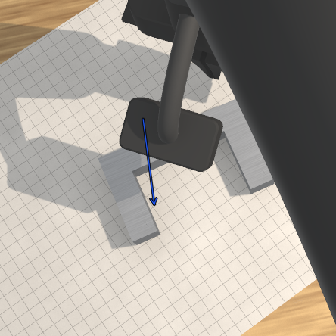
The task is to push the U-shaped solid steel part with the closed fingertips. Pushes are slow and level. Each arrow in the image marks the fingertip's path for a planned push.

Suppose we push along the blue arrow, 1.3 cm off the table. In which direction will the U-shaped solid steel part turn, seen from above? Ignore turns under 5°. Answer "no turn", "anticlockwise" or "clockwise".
anticlockwise
